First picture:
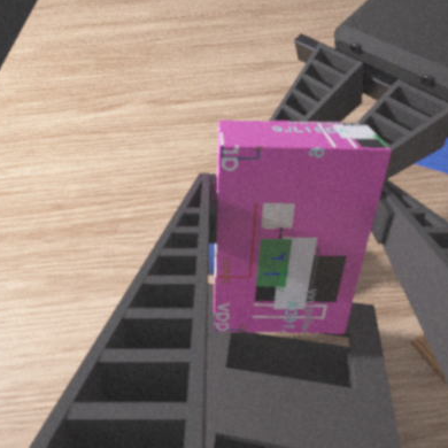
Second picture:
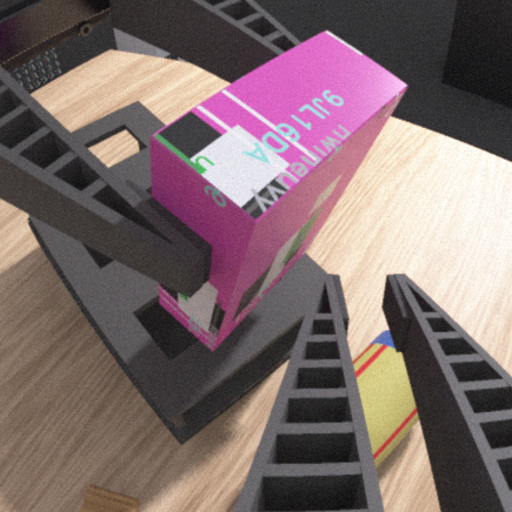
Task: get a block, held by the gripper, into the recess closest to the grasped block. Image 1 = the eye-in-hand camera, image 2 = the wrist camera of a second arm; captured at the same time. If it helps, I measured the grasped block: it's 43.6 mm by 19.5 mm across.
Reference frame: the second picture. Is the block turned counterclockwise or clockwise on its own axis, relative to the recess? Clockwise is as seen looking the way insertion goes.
counterclockwise

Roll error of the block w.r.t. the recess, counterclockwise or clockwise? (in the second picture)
counterclockwise

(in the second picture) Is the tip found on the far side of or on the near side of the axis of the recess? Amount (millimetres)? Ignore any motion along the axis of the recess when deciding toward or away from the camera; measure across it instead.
near side, 0.6 mm

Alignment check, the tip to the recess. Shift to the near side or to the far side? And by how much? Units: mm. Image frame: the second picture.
far side, 0.6 mm

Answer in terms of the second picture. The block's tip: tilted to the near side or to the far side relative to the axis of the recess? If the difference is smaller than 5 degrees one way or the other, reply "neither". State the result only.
far side

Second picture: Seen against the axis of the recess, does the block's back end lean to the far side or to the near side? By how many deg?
near side, 8 degrees

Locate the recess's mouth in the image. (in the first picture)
(289, 349)

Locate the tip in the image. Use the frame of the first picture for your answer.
(275, 310)

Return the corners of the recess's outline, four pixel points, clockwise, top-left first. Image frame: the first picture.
(232, 316), (349, 332), (356, 389), (225, 367)

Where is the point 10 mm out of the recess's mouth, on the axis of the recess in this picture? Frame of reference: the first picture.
(292, 334)

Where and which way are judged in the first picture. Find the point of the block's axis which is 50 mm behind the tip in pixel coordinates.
(291, 188)

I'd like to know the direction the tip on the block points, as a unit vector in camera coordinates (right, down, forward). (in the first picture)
[-0.02, 0.89, 0.46]

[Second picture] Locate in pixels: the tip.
(238, 274)

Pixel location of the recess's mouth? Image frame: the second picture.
(208, 295)

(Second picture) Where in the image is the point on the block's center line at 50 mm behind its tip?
(275, 168)

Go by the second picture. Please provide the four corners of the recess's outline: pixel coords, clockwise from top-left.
(132, 312), (241, 239), (281, 279), (170, 361)

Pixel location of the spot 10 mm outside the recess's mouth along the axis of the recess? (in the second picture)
(207, 279)

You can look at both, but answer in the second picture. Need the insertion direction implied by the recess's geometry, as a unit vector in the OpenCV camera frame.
[-0.11, 0.53, 0.84]

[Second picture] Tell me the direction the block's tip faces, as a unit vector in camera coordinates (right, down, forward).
[-0.22, 0.40, 0.89]

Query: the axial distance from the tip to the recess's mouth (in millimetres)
13.7 mm

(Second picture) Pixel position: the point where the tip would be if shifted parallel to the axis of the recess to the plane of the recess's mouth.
(236, 297)

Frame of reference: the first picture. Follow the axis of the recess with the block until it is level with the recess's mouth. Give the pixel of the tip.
(272, 331)

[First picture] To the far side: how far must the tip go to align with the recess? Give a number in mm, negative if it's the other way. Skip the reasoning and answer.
-5.3
